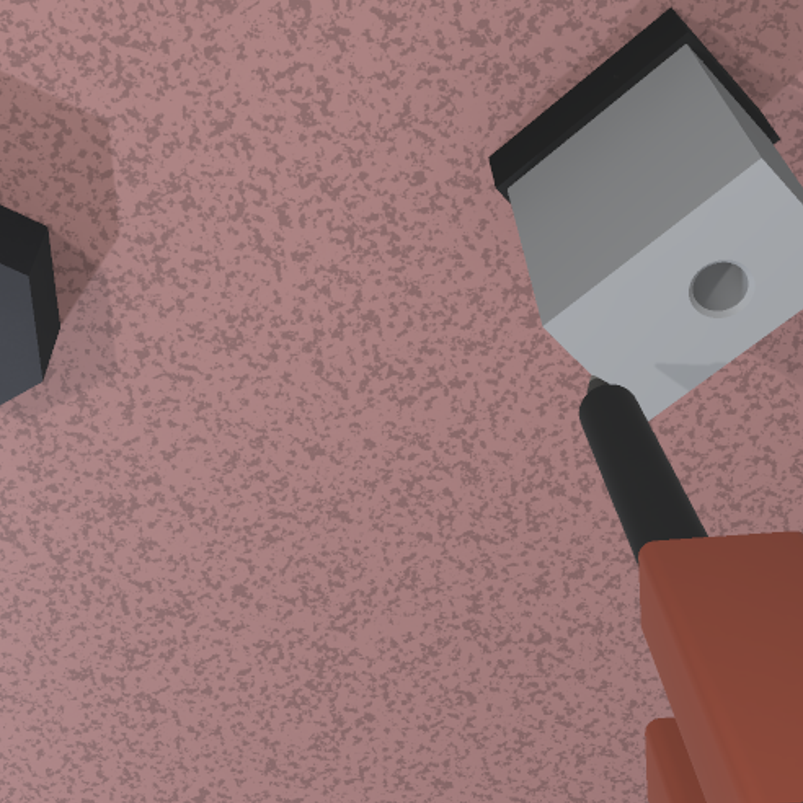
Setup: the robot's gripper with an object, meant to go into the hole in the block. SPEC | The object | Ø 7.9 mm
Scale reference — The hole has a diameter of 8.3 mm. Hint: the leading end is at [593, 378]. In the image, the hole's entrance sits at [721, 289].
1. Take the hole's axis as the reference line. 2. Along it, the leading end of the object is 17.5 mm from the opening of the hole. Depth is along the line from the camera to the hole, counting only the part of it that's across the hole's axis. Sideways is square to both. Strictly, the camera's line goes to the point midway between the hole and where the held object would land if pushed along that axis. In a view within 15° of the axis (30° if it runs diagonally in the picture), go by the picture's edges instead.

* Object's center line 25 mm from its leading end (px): [624, 447]
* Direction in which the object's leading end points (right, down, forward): [0.00, -0.23, 0.97]
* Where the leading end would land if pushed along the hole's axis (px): [574, 315]
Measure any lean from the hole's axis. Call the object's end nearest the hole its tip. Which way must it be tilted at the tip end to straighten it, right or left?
right
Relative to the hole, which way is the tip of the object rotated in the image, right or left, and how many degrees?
Left, 4 degrees
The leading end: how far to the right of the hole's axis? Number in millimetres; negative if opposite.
-21.5
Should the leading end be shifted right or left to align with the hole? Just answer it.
Right
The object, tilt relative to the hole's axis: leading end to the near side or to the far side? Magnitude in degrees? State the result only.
12 degrees to the far side
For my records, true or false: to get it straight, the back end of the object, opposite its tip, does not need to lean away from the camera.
False
